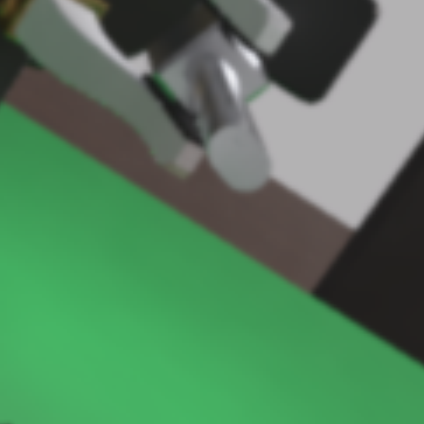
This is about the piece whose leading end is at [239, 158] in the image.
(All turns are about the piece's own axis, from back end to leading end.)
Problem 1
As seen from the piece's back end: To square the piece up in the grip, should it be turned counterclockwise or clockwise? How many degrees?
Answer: Clockwise, 19 degrees

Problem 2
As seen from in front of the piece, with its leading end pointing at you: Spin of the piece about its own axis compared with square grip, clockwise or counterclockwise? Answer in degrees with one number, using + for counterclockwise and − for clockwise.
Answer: -19

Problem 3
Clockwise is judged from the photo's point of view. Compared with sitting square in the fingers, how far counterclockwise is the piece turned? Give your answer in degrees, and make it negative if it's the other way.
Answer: -19

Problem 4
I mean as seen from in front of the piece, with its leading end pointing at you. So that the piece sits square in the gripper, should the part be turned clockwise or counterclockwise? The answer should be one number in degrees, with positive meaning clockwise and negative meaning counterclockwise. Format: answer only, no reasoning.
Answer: -19
